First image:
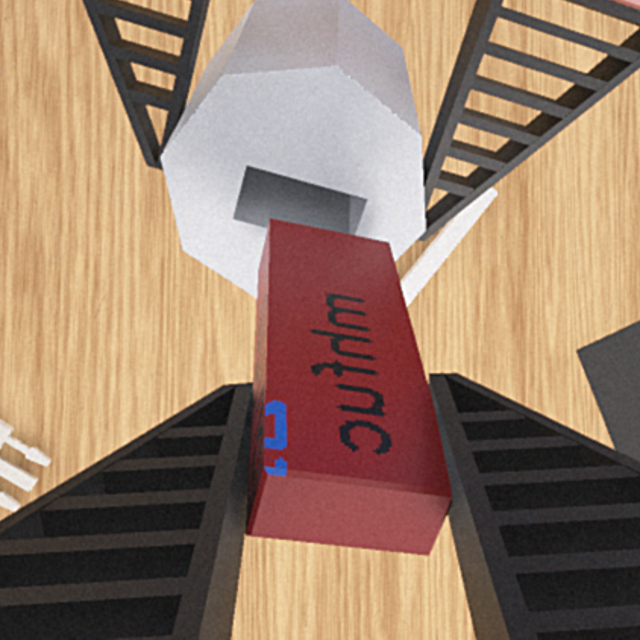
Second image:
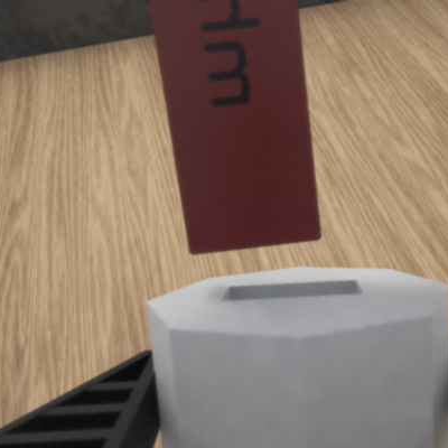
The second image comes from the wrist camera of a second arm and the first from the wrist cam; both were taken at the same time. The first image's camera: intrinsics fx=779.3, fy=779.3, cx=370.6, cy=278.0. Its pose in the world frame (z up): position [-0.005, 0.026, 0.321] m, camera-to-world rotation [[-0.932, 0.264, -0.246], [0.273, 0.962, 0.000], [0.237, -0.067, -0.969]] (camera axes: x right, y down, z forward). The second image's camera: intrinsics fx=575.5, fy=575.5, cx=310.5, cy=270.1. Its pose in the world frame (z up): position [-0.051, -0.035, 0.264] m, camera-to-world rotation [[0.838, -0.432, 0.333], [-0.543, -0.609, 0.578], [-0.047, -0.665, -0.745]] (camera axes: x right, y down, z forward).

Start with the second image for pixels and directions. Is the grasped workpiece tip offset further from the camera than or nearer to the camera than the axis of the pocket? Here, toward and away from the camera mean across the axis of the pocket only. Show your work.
The second image: tip at [256, 242], pocket at [292, 289]
The first image: tip at [323, 254], pocket at [299, 209]
Let g be the gap along the axis, d the offset away from the second image's camera, and s the offset to the right in the second image
s ≈ -4.8 mm
In the second image it looks 7.2 mm out along the axis: 0.98 g + 0.21 d + 0.01 s = 7.2
In the first image it looks 6.4 mm out along the axis: 0.46 g + 0.88 d - 0.11 s = 6.4
Solving: g = 6.7 mm, d = 3.2 mm
Final answer: further
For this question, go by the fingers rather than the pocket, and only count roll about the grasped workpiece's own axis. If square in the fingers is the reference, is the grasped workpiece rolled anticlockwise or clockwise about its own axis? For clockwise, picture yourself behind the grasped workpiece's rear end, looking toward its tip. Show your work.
Across its tip, its midline runs from [196, 249] to [315, 235]
Square in the fingers, that would run from [197, 252] to [312, 232]
So it's rolled about 16° clockwise
Final answer: clockwise
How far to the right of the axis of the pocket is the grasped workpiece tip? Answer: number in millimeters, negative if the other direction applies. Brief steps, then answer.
Tip at [256, 242], pocket at [292, 289]
Gap along the axis ≈ 6.8 mm
Pushed straight in, it lands at [259, 287]
Its miss has a component of 32.9 px to the left
Scale that way ≈ 6.85 px/mm
Offset = 32.9 / 6.85 = 4.8 mm
Final answer: -4.8
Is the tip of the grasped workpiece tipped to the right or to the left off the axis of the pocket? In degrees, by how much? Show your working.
Tip at [256, 242]
30 mm back along its center line: [228, 23]
If it were straight, that would be at [242, 25]
The difference has a component of 13.6 px to the left
At about 7.42 px/mm, that's 13.6 / 7.42 = 1.8 mm
Its rear end leans asin(1.8 / 30) = 3° that way, so its tip points to the right
Final answer: 3 degrees right
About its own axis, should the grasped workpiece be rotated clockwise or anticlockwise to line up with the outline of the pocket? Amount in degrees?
3 degrees clockwise
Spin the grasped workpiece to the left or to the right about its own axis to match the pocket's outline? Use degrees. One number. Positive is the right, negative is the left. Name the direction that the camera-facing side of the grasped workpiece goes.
-3
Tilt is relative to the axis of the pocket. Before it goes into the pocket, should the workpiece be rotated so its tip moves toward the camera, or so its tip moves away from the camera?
It should be rotated so its tip moves toward the camera.
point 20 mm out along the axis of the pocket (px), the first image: [292, 277]
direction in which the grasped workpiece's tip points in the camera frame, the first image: [-0.10, -0.49, 0.86]
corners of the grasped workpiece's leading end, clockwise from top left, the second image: [199, 244], [313, 230], [318, 240], [193, 255]
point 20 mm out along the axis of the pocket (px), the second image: [284, 147]
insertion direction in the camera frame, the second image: [0.05, 0.98, 0.18]
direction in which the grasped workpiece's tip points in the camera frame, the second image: [0.10, 0.96, 0.25]
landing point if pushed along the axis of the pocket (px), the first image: [324, 232]
